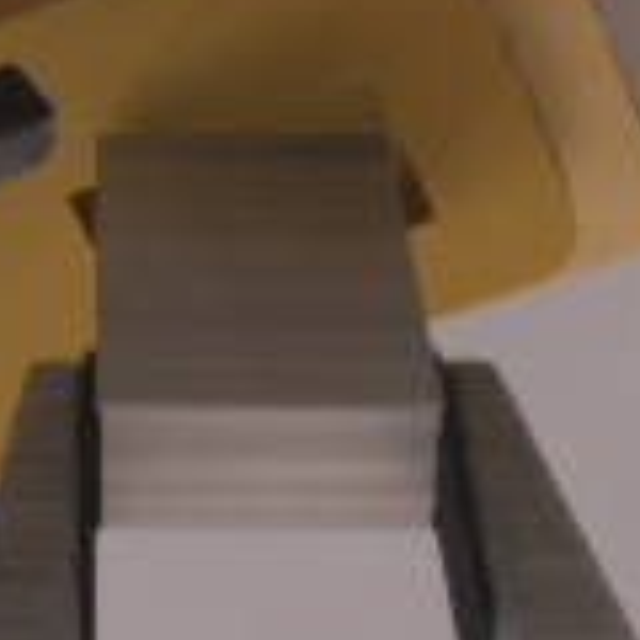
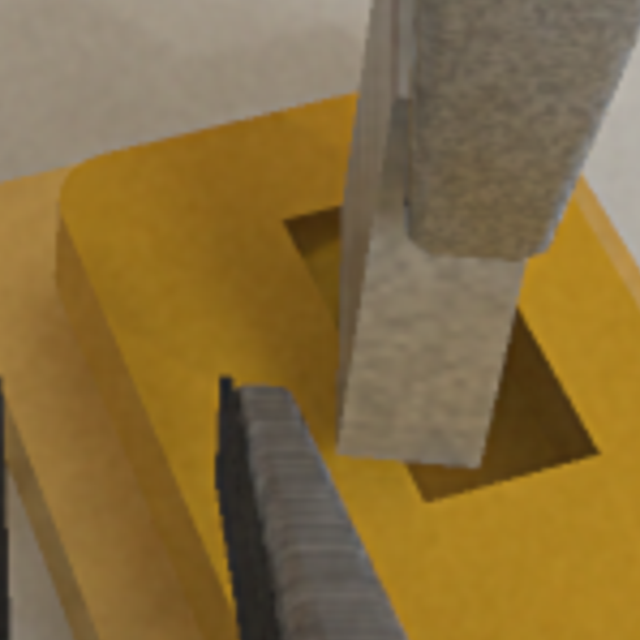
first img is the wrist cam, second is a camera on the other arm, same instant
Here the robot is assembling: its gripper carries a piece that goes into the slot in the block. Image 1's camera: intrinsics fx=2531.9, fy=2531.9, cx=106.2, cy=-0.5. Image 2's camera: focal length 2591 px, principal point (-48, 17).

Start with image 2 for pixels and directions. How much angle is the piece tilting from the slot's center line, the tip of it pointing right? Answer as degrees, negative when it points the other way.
2

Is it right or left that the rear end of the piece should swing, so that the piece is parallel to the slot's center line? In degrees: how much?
2° right

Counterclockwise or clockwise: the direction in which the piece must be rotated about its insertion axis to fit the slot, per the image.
counterclockwise

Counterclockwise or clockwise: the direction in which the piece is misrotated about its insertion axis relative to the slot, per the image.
clockwise

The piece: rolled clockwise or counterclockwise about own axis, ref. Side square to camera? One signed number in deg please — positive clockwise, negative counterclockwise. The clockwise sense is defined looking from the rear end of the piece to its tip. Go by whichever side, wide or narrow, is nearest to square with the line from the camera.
-8

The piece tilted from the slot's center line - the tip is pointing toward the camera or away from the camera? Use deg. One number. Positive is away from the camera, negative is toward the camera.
-1

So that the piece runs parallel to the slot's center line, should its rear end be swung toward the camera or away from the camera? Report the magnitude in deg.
1° toward
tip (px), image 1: (240, 187)
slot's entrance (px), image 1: (251, 207)
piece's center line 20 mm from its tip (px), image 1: (255, 339)
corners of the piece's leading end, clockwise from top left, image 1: (97, 131), (386, 131), (380, 242), (97, 242)
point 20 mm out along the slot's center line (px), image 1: (259, 366)
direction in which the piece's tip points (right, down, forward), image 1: [0.00, -0.42, 0.91]
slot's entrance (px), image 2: (435, 332)
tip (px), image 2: (406, 335)
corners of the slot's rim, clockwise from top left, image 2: (282, 219), (445, 178), (600, 454), (425, 503)
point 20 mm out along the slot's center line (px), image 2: (482, 143)
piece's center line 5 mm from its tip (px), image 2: (415, 289)
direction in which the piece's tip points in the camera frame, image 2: [0.02, 0.69, 0.72]
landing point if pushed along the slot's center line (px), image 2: (405, 340)
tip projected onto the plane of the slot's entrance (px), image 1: (240, 184)
